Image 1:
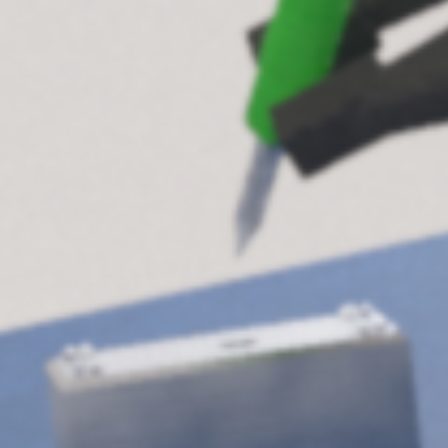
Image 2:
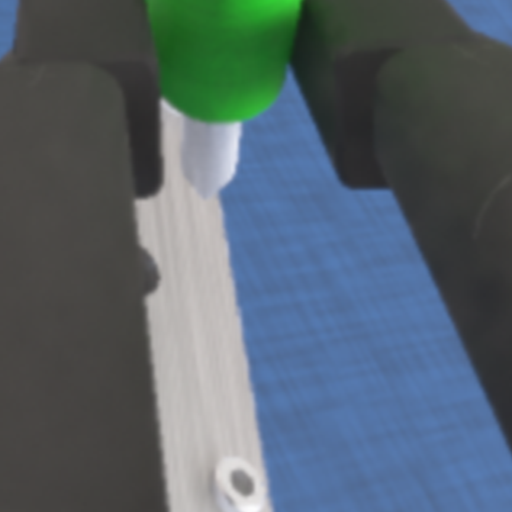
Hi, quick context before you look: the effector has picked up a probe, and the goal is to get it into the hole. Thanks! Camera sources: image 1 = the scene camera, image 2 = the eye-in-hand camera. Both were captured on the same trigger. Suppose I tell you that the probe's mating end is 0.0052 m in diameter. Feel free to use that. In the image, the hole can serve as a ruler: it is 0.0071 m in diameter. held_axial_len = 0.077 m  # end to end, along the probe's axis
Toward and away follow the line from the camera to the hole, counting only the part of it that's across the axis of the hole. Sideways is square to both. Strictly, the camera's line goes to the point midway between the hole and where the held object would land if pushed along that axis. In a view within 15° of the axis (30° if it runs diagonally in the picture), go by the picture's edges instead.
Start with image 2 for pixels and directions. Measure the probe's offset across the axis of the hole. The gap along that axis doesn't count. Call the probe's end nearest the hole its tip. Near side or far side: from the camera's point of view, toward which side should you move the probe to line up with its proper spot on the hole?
Far side
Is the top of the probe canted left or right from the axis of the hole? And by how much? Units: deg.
Left, 14 degrees
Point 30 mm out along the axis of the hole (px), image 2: (285, 91)
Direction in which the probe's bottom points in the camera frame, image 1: [-0.21, 0.70, 0.68]
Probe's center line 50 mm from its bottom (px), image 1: (309, 13)
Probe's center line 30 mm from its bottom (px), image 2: (217, 48)
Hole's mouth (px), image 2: (131, 266)
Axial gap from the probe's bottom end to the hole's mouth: 14.9 mm
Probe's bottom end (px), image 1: (237, 257)
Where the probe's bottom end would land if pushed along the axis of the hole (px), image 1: (246, 343)
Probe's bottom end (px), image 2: (204, 196)
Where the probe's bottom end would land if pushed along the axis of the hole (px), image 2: (132, 277)
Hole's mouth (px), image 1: (238, 344)
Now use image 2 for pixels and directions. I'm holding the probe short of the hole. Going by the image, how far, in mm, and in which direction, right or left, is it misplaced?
0.9 mm, right
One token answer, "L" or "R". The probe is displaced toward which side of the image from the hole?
R
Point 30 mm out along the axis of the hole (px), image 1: (218, 170)
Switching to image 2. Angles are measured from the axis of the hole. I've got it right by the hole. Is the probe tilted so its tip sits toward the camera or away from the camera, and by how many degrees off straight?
Tip away from the camera, 31°
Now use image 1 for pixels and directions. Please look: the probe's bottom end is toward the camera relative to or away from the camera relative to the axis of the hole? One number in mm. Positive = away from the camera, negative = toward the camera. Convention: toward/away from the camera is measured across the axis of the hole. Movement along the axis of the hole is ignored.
0.2
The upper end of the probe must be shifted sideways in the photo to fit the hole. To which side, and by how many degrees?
Left, 19°
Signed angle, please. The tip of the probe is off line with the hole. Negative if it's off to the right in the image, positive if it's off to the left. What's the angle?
19°
